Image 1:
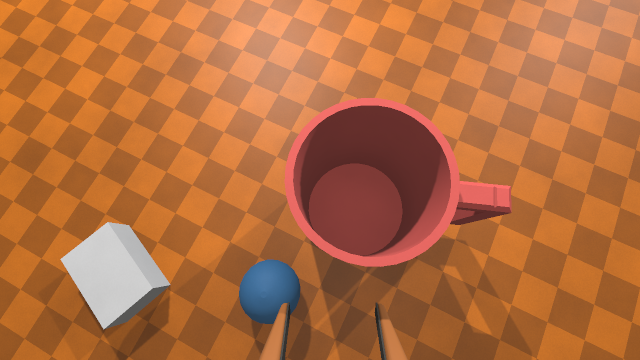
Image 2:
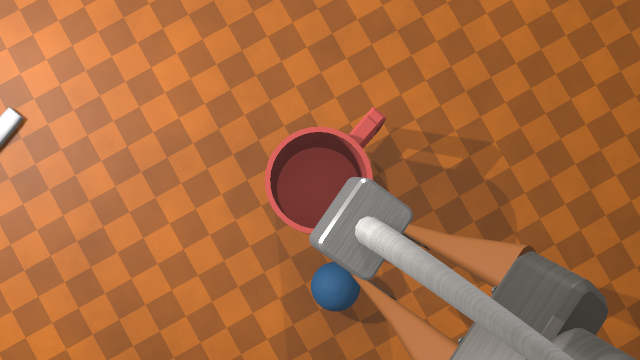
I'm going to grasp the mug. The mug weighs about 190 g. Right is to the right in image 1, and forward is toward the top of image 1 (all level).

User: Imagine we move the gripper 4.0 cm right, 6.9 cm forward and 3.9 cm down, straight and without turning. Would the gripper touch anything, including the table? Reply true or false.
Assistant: true
